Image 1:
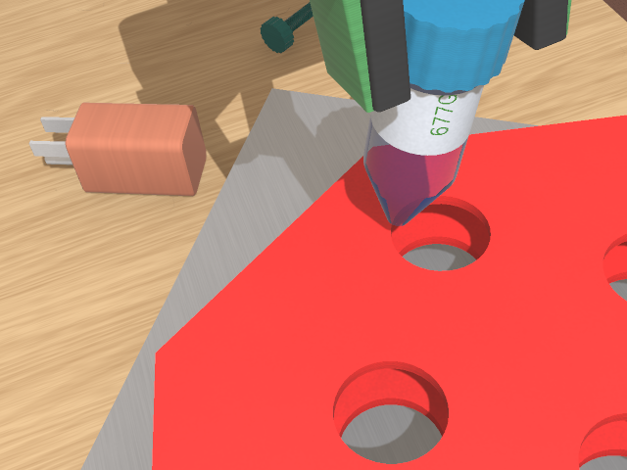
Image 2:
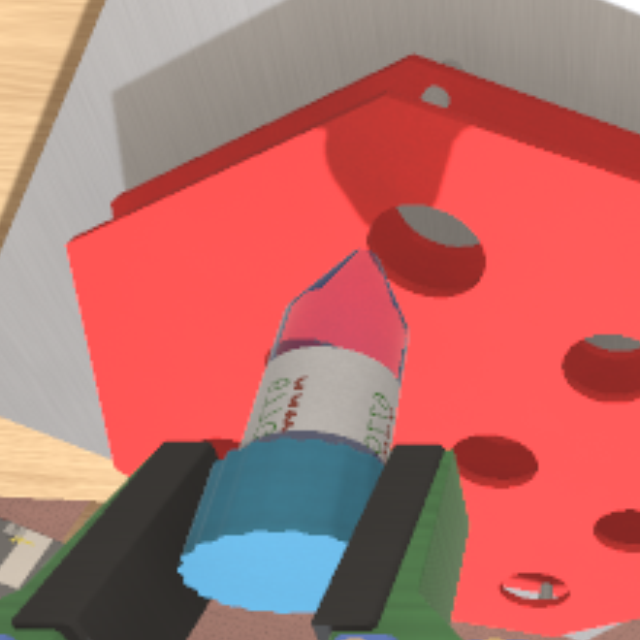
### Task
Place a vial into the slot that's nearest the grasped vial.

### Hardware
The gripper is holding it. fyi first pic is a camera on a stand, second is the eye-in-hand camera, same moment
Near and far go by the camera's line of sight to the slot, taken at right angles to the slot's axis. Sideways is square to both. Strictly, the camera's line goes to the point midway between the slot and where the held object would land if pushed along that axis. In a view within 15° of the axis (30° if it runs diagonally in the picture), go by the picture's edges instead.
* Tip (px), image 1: [397, 217]
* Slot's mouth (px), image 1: [440, 231]
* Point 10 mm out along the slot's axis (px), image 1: [441, 204]
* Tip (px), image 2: [364, 258]
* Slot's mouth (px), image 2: [427, 253]
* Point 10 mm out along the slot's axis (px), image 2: [414, 283]
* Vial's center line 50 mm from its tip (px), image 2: [311, 478]
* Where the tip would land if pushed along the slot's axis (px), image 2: [375, 238]
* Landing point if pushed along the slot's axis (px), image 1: [398, 236]
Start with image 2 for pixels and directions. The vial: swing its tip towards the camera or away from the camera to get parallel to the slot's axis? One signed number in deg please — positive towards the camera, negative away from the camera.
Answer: -1
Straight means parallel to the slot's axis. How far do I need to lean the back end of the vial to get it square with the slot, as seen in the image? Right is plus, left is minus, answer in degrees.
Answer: -9°
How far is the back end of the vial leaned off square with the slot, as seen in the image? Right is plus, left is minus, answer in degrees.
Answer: 9°
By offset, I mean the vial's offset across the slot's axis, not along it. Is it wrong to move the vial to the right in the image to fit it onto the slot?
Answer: No
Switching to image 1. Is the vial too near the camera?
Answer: Yes
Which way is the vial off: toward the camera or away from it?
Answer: Toward the camera, 1.7 mm.
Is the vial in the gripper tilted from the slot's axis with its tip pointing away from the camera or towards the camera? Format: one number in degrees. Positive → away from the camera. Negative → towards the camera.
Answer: 1
